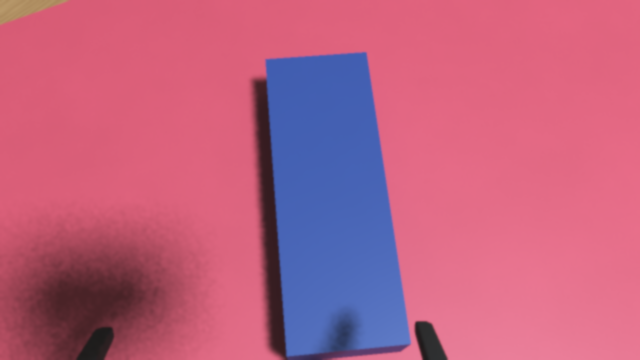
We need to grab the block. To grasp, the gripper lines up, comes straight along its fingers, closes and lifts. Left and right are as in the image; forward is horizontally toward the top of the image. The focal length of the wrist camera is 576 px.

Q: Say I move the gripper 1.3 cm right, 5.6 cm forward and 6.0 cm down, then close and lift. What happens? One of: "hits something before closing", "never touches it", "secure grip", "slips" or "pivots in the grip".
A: secure grip

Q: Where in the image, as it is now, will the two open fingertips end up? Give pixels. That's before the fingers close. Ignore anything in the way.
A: [218, 203] and [412, 200]

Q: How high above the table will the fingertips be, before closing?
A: 1.1 cm
